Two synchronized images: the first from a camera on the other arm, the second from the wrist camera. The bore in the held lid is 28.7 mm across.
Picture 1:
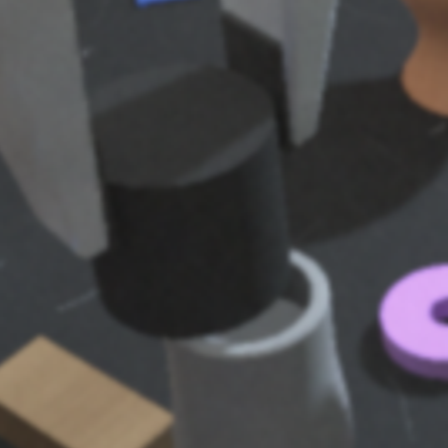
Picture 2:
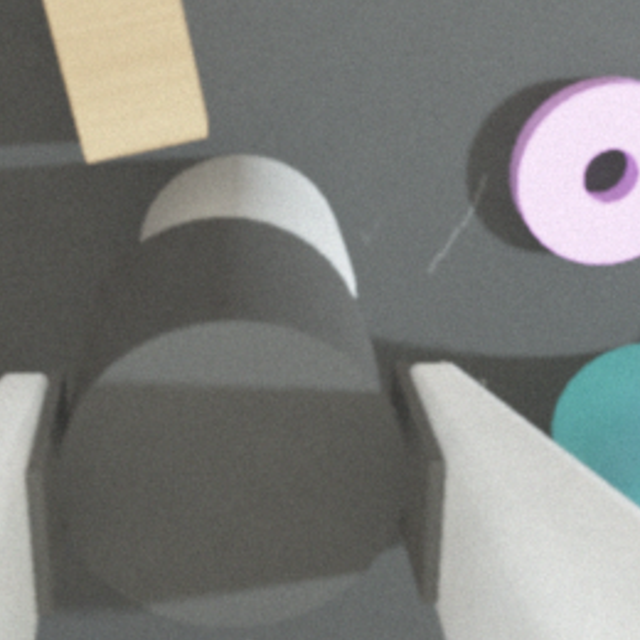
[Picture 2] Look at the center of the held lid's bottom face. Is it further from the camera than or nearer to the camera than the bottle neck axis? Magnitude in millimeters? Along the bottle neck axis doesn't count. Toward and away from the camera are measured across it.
8.1 mm nearer

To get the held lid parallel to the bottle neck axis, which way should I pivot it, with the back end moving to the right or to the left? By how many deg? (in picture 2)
0°

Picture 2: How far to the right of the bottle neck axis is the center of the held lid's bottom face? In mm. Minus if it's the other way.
-3.2
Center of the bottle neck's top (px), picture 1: (243, 296)
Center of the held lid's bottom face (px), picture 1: (194, 273)
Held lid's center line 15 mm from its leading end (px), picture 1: (182, 201)
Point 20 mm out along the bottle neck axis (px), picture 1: (229, 198)
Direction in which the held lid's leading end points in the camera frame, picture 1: [0.12, 0.83, 0.54]
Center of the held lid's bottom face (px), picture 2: (224, 348)
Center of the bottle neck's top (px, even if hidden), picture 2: (256, 401)
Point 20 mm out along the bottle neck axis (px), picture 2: (266, 487)
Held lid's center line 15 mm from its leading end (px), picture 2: (228, 408)
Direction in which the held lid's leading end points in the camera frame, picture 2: [-0.03, -0.37, 0.93]
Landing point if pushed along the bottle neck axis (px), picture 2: (223, 340)
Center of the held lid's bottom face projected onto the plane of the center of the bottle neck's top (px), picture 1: (195, 284)

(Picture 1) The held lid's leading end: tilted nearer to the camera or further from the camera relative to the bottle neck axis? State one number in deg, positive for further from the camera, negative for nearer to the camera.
0
